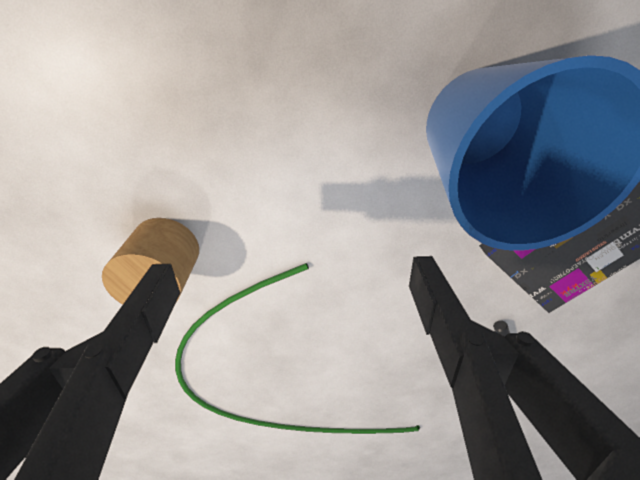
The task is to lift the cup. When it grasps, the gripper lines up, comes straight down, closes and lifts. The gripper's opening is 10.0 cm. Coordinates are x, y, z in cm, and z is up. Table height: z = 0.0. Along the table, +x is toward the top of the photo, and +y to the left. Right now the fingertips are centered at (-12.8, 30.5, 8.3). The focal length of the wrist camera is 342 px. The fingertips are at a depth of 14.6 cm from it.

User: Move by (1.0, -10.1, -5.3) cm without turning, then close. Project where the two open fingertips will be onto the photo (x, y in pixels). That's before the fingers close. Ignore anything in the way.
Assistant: (391, 199) and (573, 194)

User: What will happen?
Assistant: It slips out as the fingers close.

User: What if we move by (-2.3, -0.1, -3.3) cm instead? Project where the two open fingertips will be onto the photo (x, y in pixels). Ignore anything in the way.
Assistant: (207, 272) and (391, 267)

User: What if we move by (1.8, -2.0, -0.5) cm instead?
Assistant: (219, 237) and (461, 230)

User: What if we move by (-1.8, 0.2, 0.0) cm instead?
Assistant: (180, 309) and (400, 302)

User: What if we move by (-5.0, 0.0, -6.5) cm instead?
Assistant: (225, 274) and (375, 269)
